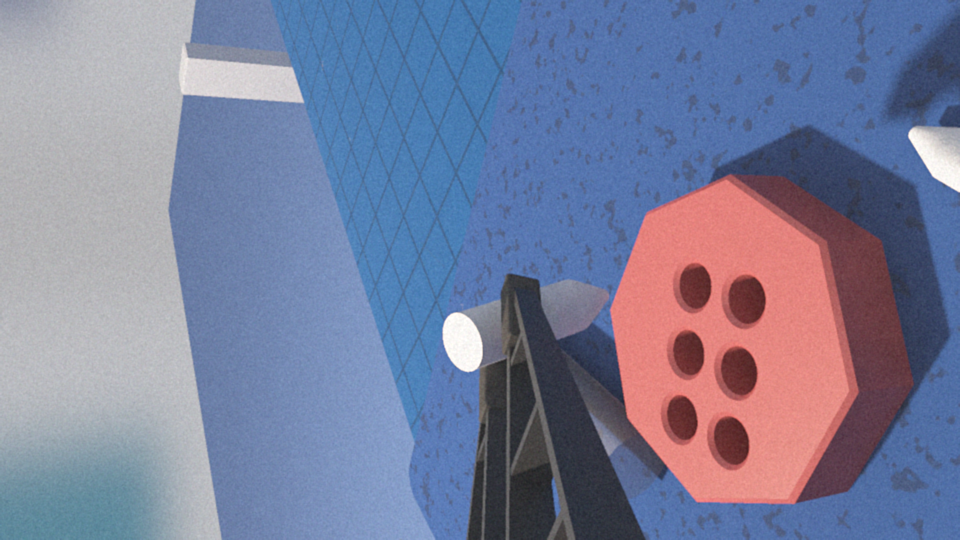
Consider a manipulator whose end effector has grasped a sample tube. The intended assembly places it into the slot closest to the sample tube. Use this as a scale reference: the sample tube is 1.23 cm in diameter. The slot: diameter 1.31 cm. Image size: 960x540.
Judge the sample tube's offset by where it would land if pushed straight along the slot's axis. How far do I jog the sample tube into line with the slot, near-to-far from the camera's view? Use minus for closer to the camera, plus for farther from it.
-2 mm
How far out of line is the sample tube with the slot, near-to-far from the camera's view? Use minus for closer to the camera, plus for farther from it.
+2 mm
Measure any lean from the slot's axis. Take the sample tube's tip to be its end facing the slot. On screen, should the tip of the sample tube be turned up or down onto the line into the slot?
down
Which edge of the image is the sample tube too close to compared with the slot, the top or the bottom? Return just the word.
top
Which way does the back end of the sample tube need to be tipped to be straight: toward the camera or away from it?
The back end needs to be tipped away from the camera.
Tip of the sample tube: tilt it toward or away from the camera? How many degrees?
Toward, 11°
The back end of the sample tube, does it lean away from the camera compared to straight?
No
